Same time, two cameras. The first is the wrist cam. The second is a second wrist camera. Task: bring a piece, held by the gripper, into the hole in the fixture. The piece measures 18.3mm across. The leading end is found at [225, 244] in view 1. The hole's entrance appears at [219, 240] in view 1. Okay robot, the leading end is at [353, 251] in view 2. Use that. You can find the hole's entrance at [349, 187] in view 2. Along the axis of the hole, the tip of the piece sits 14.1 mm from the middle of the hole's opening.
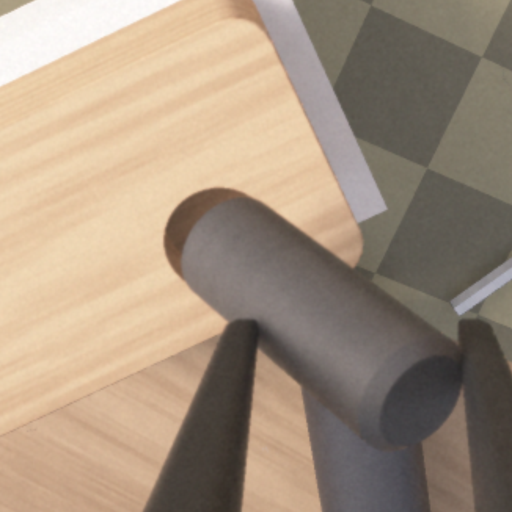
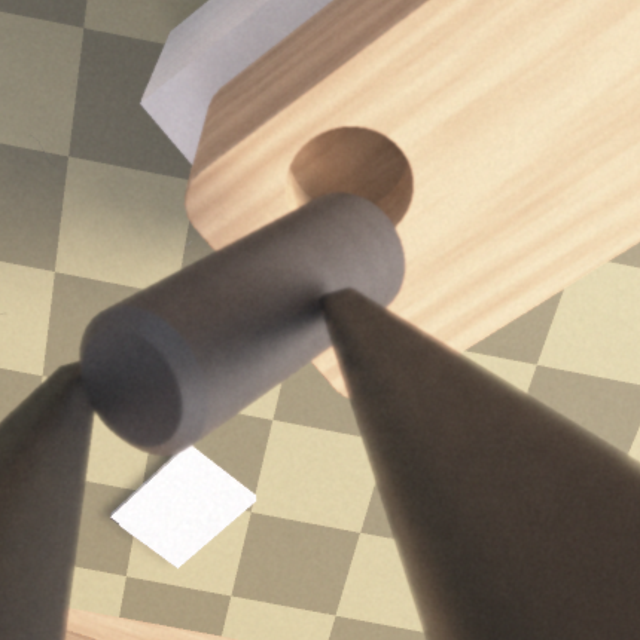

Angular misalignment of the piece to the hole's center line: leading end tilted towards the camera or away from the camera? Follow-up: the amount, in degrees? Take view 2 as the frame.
away, 6 degrees
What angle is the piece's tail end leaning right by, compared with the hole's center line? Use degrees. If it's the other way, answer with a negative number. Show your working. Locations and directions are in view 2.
Leading end at [353, 251]
50 mm back along its center line: [134, 386]
If it were straight, that would be at [360, 445]
The difference has a component of 226.6 px left
At about 9.11 px/mm, that's 226.6 / 9.11 = 24.9 mm
Its tail end leans asin(24.9 / 50) = 30° that way, so its leading end points right
Answer: -30
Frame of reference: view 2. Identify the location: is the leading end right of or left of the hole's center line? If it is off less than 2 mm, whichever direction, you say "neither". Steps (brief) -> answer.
Leading end at [353, 251], hole at [349, 187]
Gap along the axis ≈ 14.1 mm
Pushed straight in, it lands at [352, 213]
Its miss has a component of 2.0 px right
Scale that way ≈ 6.71 px/mm
Offset = 2.0 / 6.71 = 0.3 mm
Answer: neither
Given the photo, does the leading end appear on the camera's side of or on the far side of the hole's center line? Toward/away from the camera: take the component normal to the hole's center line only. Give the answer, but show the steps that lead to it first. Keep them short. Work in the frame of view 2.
View 2: leading end at [353, 251], hole at [349, 187]
View 1: leading end at [225, 244], hole at [219, 240]
Let g be the gap along the axis, d the offset away from view 2's camera, and s the offset to the right in view 2
s ≈ 0.3 mm
In view 2 it looks 8.9 mm out along the axis: 0.37 g + 0.93 d = 8.9
In view 1 it looks 0.7 mm out along the axis: 0.32 g - 0.91 d - 0.26 s = 0.7
Solving: g = 13.9 mm, d = 4.0 mm
Answer: far side
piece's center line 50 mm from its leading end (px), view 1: [418, 398]
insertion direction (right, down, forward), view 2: [0.08, -0.51, 0.86]
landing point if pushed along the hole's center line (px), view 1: [221, 218]
